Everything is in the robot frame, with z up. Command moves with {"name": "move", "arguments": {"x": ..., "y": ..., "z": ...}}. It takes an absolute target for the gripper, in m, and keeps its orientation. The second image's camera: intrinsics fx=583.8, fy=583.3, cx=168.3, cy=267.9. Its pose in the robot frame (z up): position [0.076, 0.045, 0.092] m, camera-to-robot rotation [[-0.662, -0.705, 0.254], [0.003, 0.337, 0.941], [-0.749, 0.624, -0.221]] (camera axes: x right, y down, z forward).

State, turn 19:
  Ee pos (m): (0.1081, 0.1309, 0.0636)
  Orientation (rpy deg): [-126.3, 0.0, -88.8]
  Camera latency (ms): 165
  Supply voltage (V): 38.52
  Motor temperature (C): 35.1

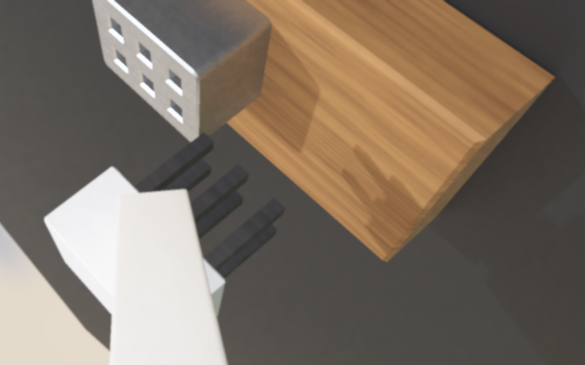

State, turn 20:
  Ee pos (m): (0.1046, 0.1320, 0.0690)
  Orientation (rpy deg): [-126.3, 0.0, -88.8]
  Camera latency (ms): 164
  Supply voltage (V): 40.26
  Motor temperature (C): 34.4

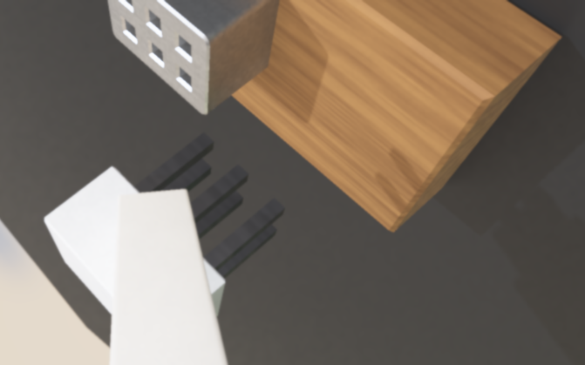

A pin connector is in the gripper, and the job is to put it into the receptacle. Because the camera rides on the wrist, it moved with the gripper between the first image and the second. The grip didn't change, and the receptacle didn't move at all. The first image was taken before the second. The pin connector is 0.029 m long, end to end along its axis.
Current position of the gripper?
(0.1046, 0.1320, 0.0690)
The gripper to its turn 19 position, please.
{"name": "move", "arguments": {"x": 0.1081, "y": 0.1309, "z": 0.0636}}
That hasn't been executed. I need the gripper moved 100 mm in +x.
{"name": "move", "arguments": {"x": 0.2046, "y": 0.1320, "z": 0.0690}}
